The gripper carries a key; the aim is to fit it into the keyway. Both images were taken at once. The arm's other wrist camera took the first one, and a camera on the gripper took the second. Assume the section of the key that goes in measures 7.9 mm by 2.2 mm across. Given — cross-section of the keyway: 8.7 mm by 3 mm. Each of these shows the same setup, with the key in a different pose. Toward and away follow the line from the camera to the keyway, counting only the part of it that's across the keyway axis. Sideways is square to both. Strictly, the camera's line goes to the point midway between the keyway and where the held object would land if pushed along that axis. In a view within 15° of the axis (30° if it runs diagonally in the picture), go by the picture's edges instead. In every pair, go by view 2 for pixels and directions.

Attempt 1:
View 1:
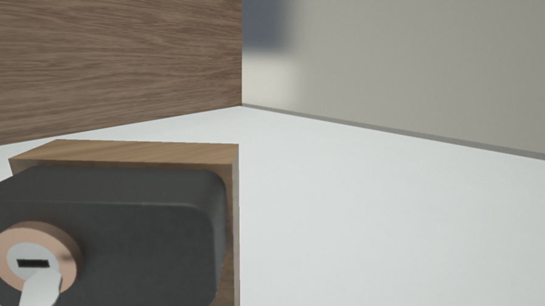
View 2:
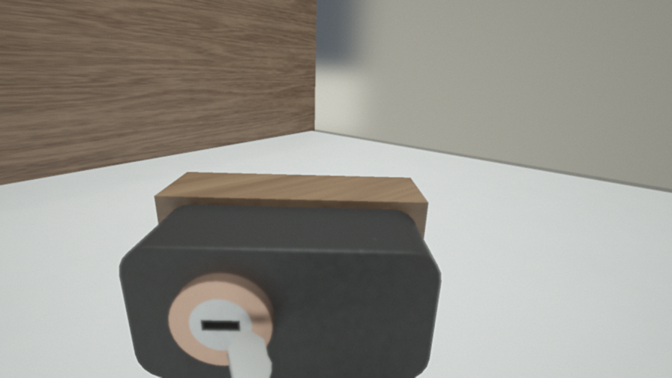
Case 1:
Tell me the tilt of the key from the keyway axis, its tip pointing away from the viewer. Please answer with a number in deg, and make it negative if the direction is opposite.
-8
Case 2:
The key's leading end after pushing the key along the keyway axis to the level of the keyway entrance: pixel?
(246, 325)

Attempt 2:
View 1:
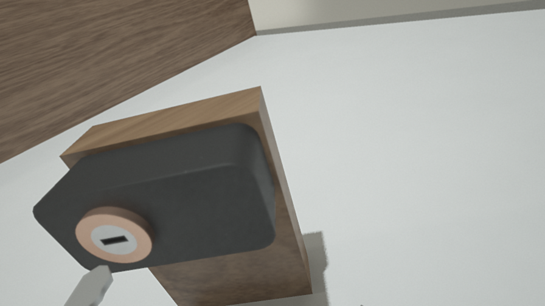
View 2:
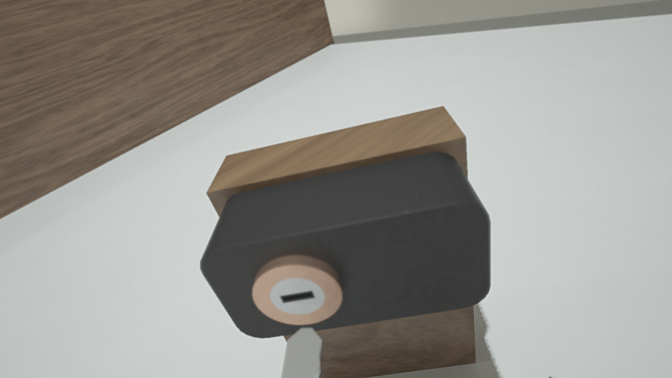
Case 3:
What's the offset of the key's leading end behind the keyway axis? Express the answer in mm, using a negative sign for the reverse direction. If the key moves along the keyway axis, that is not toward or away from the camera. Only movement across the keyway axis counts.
-2.6
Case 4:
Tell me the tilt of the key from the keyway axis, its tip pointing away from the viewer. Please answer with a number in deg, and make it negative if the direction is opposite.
0
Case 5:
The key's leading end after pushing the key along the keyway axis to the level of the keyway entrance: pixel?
(310, 290)

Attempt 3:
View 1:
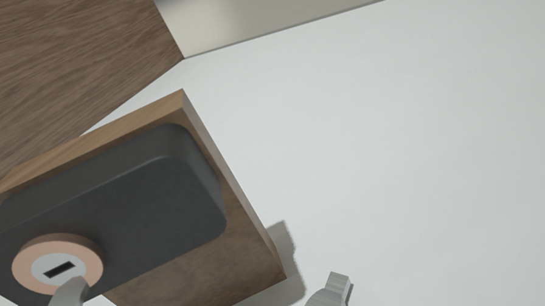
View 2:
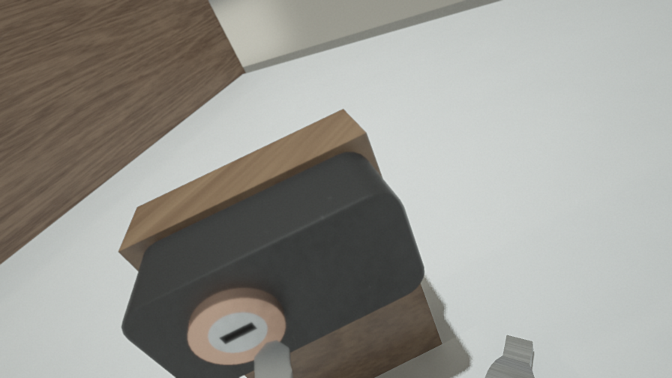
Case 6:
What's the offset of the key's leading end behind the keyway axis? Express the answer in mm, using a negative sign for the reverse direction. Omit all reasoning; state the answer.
-2.6
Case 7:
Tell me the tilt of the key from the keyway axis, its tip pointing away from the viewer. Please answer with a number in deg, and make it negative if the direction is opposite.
4
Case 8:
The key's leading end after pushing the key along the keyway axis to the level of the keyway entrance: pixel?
(269, 320)

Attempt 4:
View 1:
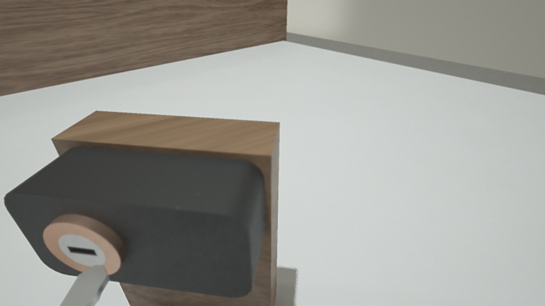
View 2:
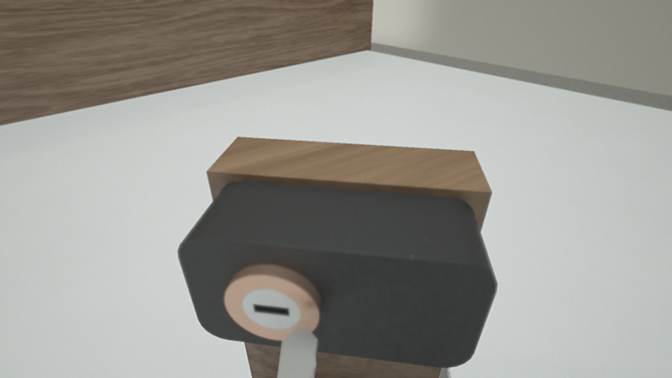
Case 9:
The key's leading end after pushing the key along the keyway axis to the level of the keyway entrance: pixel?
(305, 316)

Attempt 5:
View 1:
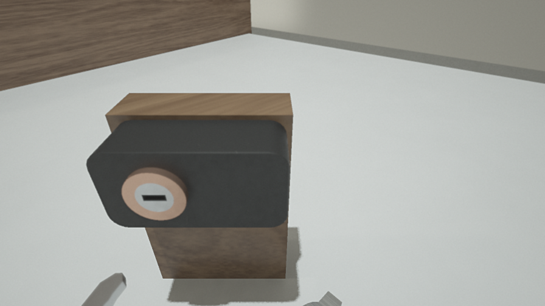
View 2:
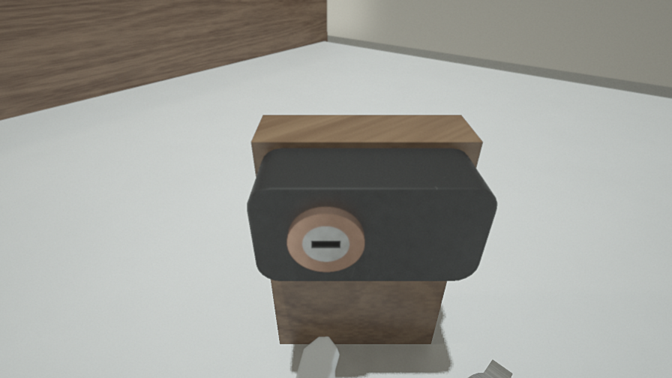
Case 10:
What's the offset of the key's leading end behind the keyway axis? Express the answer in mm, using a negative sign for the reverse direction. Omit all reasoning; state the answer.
1.8
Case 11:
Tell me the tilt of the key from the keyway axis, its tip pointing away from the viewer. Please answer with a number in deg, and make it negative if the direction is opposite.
5
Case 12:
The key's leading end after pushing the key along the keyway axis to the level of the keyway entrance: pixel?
(327, 249)
